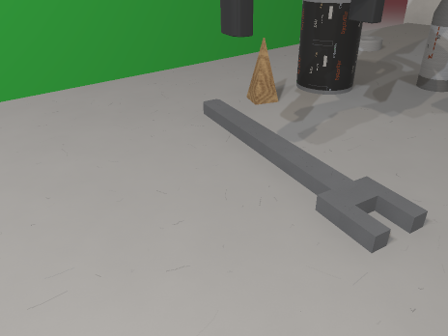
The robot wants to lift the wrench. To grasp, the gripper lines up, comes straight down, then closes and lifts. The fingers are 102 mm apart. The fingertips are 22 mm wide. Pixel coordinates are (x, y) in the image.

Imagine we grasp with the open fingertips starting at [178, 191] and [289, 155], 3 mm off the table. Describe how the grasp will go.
A finger hits the wrench on the way in.
